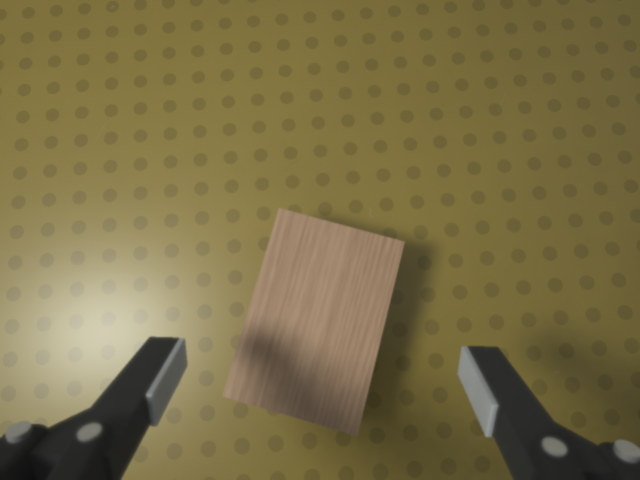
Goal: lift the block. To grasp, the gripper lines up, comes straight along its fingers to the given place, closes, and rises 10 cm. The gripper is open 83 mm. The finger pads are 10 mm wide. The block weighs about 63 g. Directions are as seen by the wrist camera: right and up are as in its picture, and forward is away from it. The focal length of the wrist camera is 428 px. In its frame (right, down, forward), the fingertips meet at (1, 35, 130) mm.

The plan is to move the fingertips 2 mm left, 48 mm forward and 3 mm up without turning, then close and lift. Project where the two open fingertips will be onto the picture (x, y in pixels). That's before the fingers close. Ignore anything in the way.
(218, 313) and (417, 319)

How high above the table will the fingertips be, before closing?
13 mm

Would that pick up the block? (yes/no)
yes
